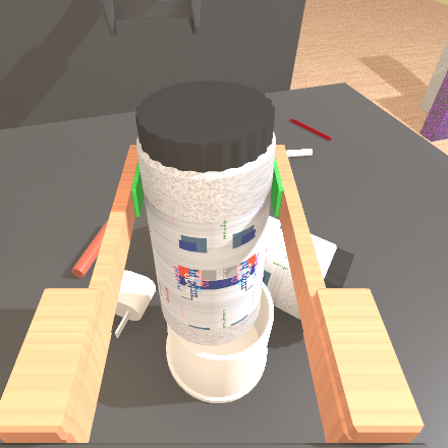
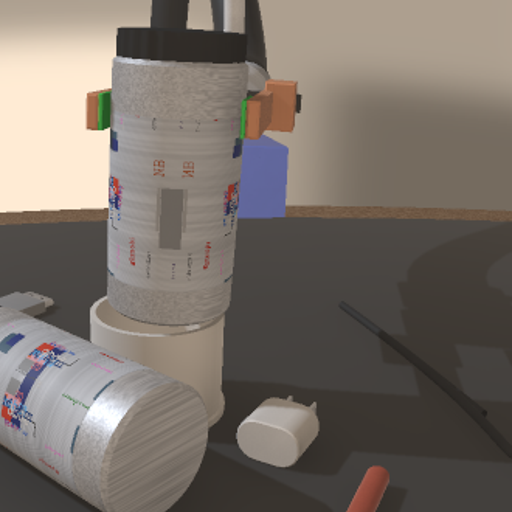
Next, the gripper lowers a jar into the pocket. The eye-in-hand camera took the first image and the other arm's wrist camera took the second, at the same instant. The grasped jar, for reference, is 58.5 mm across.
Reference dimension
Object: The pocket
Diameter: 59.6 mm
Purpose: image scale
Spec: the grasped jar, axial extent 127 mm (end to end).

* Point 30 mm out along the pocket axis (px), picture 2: [157, 250]
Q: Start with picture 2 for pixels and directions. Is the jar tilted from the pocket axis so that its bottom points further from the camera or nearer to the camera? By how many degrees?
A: 3° further
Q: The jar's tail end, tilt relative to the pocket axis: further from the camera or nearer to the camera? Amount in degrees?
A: 3° nearer
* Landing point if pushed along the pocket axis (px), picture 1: [210, 303]
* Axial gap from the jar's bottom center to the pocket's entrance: 4.9 mm
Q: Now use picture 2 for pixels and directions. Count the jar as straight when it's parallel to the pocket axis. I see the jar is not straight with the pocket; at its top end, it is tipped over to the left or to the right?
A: It is tipped to the right.
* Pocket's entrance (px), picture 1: [219, 304]
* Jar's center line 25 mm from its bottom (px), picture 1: [209, 272]
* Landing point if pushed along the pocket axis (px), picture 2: [168, 311]
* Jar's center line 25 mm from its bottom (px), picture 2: [170, 252]
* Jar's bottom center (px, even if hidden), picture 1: [210, 299]
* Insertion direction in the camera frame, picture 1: [-0.03, 0.80, 0.60]
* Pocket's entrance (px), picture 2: [157, 309]
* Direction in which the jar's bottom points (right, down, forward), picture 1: [0.02, 0.82, 0.57]
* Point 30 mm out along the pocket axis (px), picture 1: [222, 274]
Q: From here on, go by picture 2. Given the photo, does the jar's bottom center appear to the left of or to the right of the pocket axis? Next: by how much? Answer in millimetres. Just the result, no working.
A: 5.5 mm right
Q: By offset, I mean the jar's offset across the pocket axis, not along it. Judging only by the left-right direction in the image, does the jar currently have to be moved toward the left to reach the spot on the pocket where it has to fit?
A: Yes
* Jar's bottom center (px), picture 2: [168, 301]
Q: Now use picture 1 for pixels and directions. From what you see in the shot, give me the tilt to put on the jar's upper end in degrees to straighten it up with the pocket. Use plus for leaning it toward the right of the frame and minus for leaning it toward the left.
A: 3°
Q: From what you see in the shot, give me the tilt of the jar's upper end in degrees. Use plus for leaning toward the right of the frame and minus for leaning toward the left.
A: -3°
